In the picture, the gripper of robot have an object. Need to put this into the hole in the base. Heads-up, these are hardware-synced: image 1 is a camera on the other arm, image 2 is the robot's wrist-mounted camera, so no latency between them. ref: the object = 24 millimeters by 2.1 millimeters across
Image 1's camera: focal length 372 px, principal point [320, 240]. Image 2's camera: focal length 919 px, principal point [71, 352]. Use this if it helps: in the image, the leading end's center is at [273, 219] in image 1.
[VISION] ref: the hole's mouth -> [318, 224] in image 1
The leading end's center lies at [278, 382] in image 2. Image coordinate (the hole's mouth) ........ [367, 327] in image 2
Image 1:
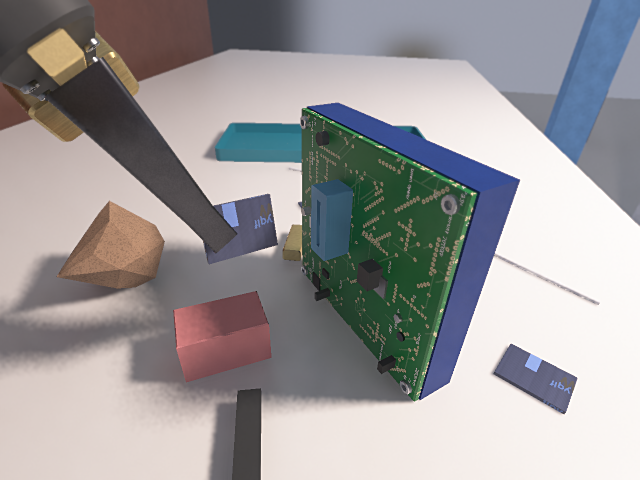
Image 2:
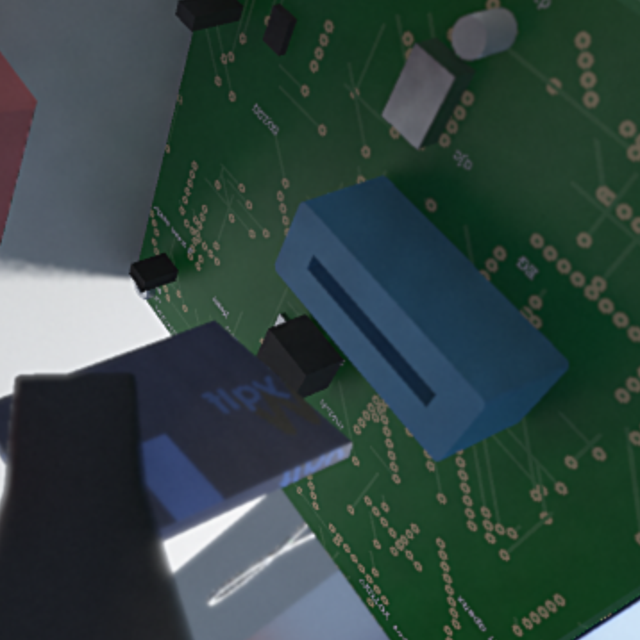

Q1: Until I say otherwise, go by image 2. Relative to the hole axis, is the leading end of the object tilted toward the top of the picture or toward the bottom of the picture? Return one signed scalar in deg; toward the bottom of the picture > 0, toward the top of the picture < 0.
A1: 0
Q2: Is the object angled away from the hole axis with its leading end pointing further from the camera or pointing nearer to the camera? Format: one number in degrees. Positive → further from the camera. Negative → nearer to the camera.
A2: 1
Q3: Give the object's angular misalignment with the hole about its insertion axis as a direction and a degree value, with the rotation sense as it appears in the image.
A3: anticlockwise 15 deg
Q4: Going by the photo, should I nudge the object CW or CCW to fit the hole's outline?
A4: Nudge it 15° CW.
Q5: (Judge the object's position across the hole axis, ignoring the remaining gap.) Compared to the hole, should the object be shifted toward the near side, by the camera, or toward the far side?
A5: Toward the far side, 7.5 mm.
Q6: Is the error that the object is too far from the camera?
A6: No
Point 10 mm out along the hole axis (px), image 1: [299, 229]
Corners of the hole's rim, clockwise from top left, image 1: [317, 199], [320, 202], [319, 247], [316, 244]
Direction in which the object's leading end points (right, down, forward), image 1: [0.87, -0.25, 0.42]
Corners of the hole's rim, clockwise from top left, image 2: [313, 254], [436, 394], [426, 407], [306, 268]
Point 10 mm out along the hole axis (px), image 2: [305, 352]
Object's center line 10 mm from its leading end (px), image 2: [205, 412]
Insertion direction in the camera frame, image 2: [0.88, -0.32, 0.35]
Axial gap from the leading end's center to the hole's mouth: 20.0 mm
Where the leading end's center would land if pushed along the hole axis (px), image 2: [411, 327]
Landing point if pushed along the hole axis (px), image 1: [312, 209]
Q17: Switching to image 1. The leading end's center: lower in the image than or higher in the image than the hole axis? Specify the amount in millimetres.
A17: 7.5 mm higher
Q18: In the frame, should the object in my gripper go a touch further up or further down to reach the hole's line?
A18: down
